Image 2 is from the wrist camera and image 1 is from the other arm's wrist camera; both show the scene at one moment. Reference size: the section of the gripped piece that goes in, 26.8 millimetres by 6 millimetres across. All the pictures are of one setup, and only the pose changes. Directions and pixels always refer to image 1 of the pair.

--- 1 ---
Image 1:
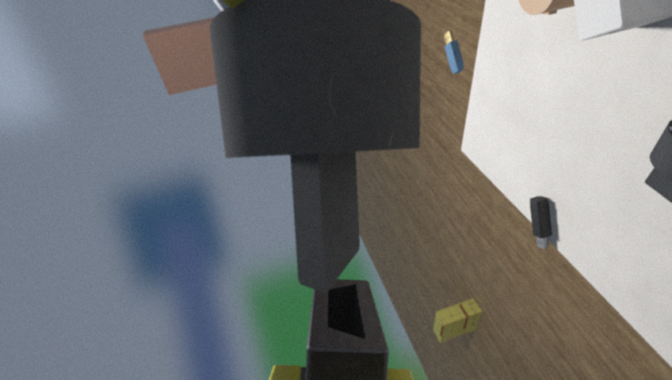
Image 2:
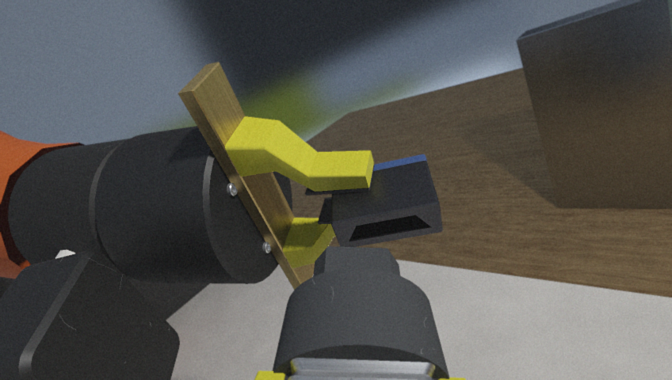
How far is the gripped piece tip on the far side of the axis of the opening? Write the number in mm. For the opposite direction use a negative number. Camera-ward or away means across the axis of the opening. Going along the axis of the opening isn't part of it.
-10.4

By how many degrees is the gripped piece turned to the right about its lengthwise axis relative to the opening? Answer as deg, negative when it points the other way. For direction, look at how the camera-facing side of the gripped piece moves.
-16.0

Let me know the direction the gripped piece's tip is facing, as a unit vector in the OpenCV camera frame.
[0.05, 0.99, 0.10]

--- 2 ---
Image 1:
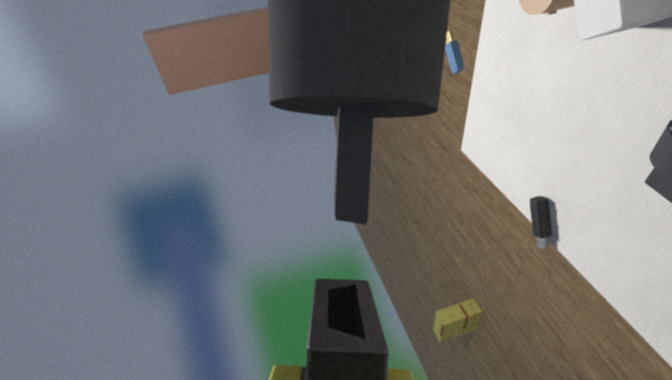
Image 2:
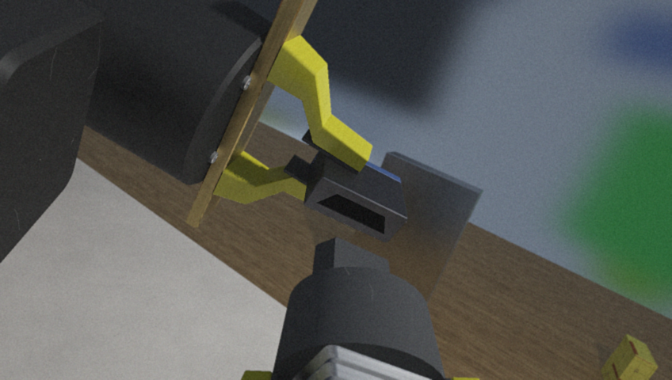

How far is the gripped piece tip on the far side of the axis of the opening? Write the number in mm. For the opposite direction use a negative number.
0.0

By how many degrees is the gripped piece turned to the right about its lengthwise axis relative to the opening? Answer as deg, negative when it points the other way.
0.0

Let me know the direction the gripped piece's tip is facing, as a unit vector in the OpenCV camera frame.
[-0.04, 0.99, 0.11]

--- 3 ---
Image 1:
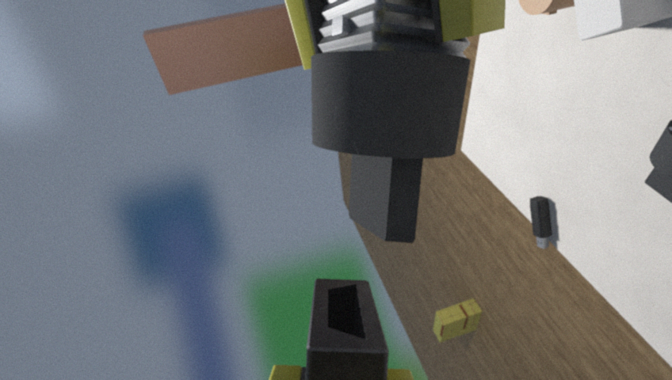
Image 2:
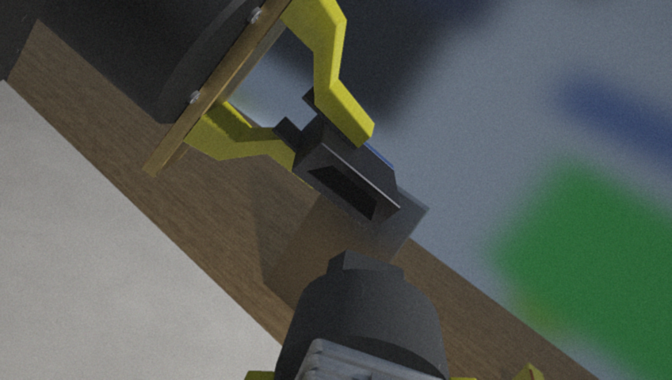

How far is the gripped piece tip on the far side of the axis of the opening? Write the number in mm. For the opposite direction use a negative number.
19.5

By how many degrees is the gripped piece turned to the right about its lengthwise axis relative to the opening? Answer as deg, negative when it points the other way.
25.2

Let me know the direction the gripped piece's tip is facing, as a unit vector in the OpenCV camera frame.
[-0.04, 0.97, 0.24]

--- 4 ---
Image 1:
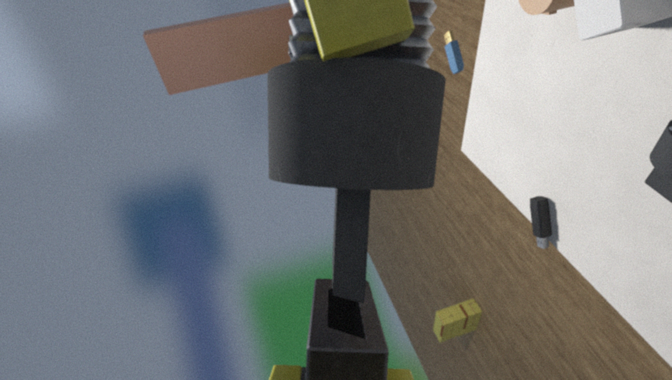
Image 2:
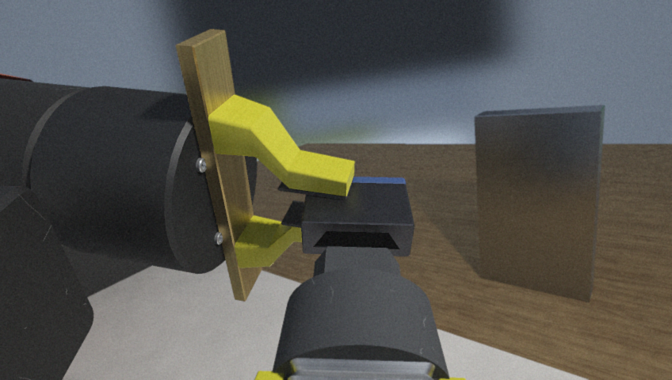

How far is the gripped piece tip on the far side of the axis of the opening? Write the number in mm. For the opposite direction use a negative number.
0.0

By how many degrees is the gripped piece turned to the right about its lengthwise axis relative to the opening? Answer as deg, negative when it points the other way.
0.0

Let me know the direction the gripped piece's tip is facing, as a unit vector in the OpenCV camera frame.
[-0.04, 0.99, 0.10]
